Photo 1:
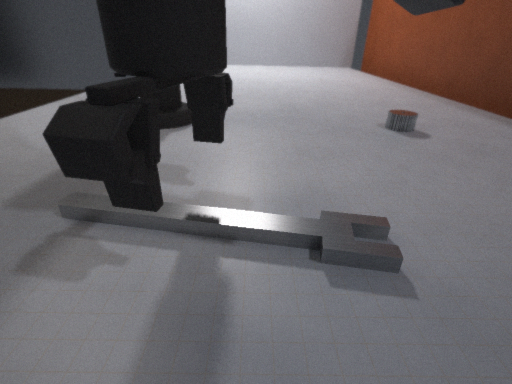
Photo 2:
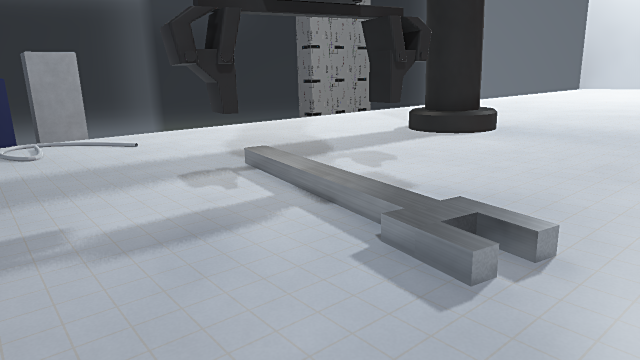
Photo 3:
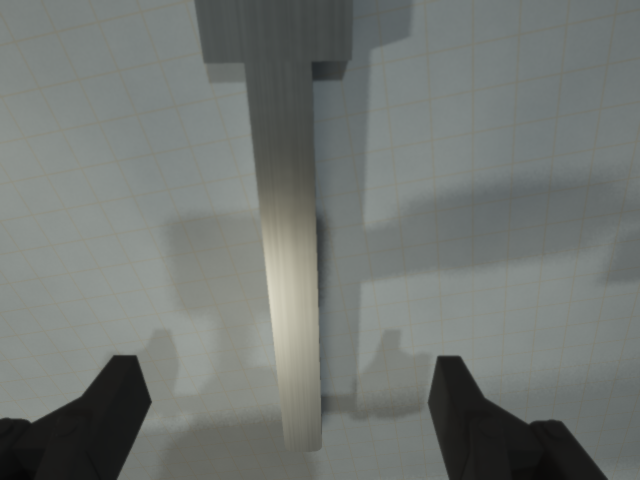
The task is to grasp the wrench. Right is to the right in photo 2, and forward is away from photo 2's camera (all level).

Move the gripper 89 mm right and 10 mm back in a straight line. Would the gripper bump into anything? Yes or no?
No
